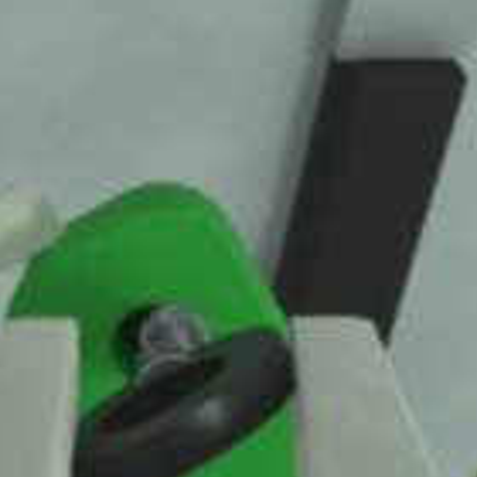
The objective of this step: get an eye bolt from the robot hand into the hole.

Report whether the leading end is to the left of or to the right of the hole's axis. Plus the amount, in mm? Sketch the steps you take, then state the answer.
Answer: Leading end at (174,338), hole at (153,348)
Gap along the axis ≈ 1.1 mm
Pushed straight in, it lands at (174,335)
Its miss has a component of 21.0 px to the right
Scale that way ≈ 13.97 px/mm
Offset = 21.0 / 13.97 = 1.5 mm
So: Right, 1.5 mm
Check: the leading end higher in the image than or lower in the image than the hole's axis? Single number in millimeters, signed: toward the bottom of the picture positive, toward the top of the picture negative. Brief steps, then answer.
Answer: Leading end at (174,338), hole at (153,348)
Gap along the axis ≈ 1.1 mm
Pushed straight in, it lands at (174,335)
Its miss has a component of 13.3 px toward the top of the picture
Scale that way ≈ 13.82 px/mm
Offset = 13.3 / 13.82 = 1.0 mm
So: -1.0
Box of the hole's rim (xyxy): [111, 307, 195, 390]
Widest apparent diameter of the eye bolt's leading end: 68 px
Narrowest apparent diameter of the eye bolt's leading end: 66 px
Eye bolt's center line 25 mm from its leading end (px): (173,434)
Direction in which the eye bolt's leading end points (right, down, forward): [0.01, -0.05, 1.00]
